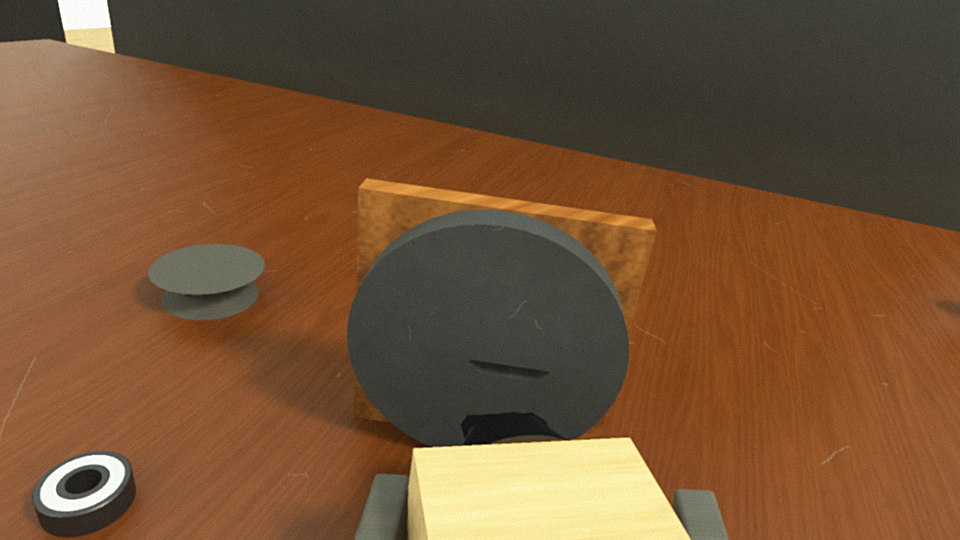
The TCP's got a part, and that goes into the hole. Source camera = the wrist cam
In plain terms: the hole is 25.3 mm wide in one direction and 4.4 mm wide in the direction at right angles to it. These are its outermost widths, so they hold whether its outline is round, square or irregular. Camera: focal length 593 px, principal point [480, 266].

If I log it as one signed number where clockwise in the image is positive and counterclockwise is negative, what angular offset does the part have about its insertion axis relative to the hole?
2°
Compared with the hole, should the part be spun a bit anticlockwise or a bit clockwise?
anticlockwise
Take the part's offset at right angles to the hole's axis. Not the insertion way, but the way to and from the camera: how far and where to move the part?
1.5 mm closer to the camera
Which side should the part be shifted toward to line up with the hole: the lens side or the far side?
the lens side
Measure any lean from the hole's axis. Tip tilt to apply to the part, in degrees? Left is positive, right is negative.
-18°
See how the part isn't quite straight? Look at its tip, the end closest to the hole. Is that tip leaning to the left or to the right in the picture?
Left
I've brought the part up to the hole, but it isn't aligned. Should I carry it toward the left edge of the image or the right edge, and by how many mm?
The right edge, 1.2 mm
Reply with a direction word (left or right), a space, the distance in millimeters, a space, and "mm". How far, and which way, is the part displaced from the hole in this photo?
left 1.2 mm
